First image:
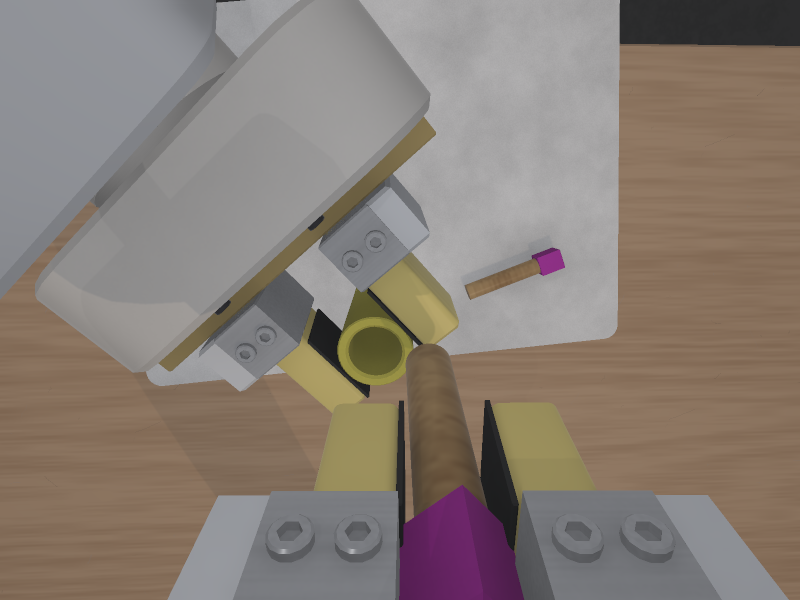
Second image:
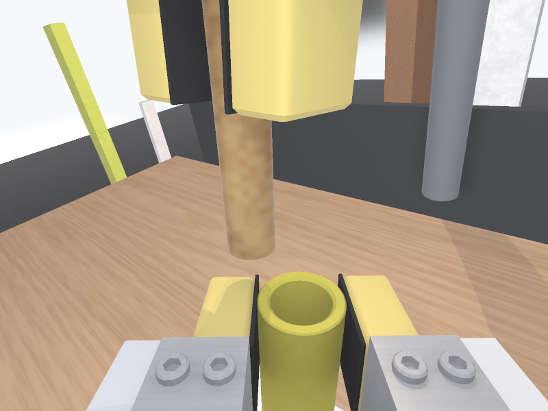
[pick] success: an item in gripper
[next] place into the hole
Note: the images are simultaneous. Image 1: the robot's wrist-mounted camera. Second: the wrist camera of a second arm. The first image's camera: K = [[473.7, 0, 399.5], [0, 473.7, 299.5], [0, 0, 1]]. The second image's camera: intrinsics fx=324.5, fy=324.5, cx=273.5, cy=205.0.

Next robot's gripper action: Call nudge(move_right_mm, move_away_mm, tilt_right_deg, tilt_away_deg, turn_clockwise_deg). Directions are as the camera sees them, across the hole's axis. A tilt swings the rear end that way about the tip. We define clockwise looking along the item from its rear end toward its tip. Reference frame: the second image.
nudge(12.7, -8.7, 1, -1, 0)
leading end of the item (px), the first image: (428, 364)
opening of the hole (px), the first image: (375, 352)
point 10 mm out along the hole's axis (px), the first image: (372, 368)
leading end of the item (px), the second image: (251, 246)
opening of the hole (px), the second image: (301, 298)
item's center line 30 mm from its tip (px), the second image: (244, 132)
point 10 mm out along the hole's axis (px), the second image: (302, 266)
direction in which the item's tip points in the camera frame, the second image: [0.03, 0.90, 0.43]
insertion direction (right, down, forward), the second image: [0.01, 0.89, 0.45]
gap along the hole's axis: 10.2 mm
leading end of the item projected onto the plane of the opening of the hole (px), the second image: (253, 277)
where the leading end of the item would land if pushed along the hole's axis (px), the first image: (426, 347)
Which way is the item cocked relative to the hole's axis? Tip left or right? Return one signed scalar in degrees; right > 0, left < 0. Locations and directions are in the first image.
-2
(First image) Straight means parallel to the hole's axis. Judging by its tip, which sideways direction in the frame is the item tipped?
Left
